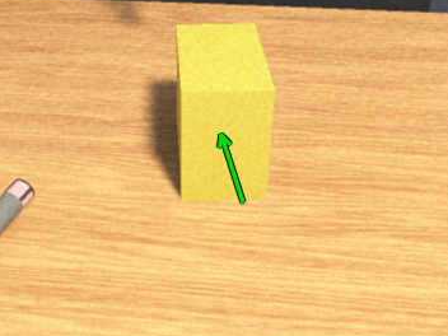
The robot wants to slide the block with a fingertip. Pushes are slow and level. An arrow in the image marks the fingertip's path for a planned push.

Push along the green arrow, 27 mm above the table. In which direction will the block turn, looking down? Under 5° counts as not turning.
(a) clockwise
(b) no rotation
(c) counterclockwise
b
